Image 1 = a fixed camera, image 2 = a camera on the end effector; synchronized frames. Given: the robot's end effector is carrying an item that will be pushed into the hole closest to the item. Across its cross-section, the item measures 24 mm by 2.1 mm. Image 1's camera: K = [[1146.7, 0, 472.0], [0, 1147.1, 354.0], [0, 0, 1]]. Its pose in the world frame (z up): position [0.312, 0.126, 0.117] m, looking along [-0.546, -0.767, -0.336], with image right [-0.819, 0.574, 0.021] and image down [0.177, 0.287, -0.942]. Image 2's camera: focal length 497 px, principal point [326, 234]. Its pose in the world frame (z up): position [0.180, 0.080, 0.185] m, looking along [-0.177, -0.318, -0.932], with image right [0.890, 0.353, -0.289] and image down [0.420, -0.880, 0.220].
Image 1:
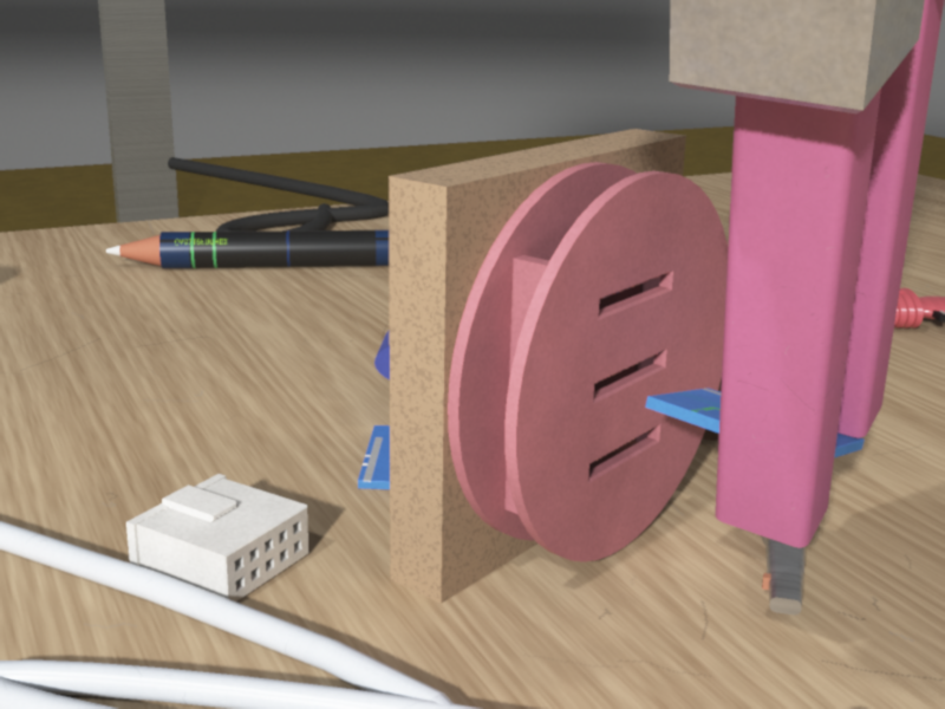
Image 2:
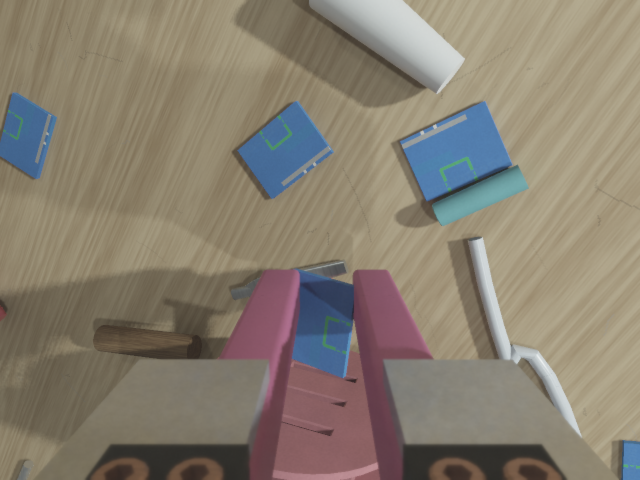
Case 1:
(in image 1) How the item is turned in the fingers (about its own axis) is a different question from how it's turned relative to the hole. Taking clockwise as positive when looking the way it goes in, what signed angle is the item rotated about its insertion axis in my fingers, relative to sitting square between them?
29°
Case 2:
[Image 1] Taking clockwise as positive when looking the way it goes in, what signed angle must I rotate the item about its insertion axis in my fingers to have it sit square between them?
-29°
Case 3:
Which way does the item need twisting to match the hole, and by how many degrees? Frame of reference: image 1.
Counterclockwise, 13°
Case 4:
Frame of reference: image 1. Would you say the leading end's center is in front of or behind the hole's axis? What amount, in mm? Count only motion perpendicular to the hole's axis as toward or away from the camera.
1.0 mm behind
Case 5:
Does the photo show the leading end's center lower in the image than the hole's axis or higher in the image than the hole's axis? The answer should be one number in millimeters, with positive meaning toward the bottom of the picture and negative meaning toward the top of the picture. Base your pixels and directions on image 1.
1.6
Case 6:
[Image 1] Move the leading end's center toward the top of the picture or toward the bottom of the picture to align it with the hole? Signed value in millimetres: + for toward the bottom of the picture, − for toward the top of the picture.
-1.6
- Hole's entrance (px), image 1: [631, 375]
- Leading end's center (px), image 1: [677, 396]
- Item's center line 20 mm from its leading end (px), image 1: [775, 430]
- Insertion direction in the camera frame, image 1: [-0.77, -0.23, 0.59]
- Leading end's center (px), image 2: [313, 365]
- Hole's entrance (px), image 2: [309, 394]
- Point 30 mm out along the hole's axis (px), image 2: [318, 314]
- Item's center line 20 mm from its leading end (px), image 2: [320, 311]
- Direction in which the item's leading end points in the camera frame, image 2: [-0.12, 0.97, 0.22]
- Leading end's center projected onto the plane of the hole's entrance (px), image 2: [310, 391]
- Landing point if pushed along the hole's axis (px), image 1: [631, 383]
